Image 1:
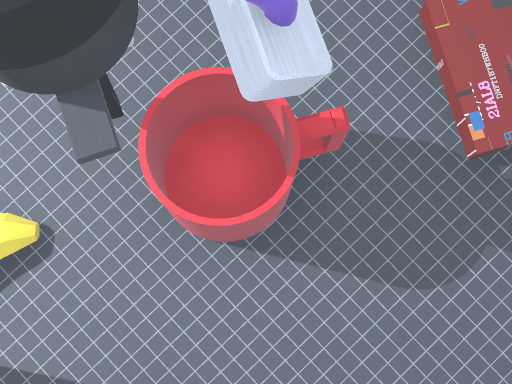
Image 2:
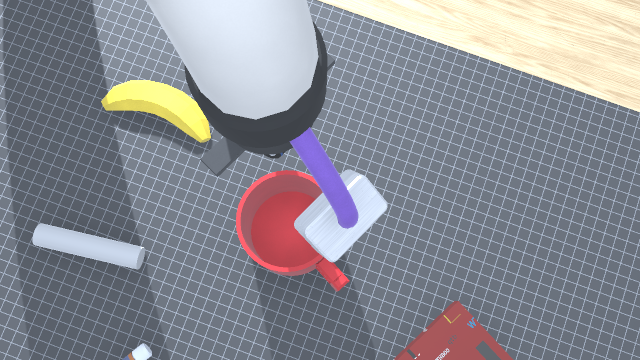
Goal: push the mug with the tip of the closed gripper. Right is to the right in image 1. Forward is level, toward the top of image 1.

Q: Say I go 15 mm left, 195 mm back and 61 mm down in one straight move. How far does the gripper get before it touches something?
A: All the way
